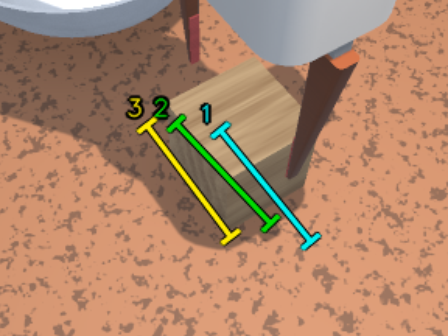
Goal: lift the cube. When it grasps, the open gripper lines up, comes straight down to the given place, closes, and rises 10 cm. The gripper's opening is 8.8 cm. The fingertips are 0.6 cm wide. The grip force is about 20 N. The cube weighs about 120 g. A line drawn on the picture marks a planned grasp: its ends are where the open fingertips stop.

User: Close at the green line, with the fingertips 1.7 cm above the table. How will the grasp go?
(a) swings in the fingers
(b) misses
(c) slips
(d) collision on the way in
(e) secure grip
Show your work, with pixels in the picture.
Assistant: Open fingertips: (176, 123) and (270, 223)
Way in: clear.
The fingers overlap it by 4.2 cm from their tips.
Width at the pads: 5.8 cm
Once gripped, the pads press on it head-on.
Weight: about 120 g
Center of mass: (239, 146), 1.3 cm horizontally from the middle of where it's gripped
The pads can hold that.
Answer: e
